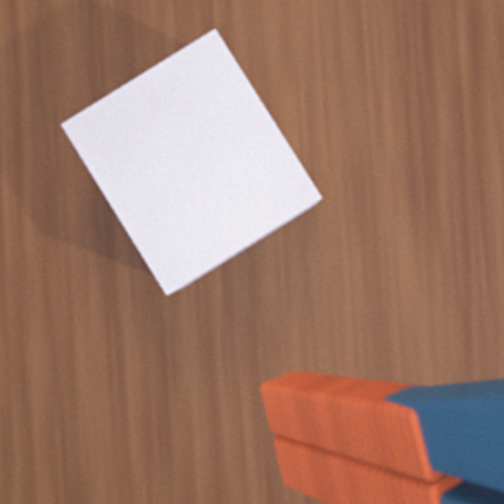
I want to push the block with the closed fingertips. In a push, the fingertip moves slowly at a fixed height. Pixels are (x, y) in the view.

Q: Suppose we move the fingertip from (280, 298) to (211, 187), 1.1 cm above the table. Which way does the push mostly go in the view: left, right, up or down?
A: up

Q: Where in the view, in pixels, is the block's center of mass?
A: (198, 168)

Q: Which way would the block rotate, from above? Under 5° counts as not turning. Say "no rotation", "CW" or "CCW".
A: no rotation
